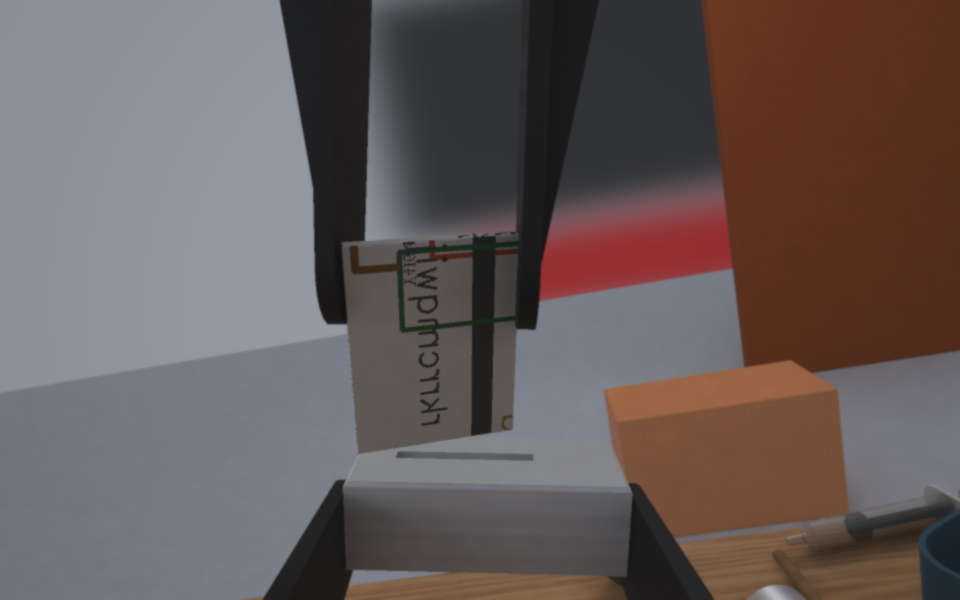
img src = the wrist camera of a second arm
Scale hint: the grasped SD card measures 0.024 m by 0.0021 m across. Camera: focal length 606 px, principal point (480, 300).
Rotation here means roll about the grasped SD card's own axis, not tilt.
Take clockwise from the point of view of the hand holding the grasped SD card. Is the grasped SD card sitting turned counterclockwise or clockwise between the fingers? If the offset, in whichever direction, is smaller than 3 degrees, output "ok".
Counterclockwise
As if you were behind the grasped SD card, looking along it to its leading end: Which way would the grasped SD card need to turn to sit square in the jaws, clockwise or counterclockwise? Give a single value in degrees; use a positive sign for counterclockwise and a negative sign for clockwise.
-17
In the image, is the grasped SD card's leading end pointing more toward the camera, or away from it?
Away
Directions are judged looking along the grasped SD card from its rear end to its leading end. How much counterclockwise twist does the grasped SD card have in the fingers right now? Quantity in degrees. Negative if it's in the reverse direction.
17
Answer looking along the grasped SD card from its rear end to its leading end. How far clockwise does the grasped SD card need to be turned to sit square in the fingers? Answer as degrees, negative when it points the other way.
17
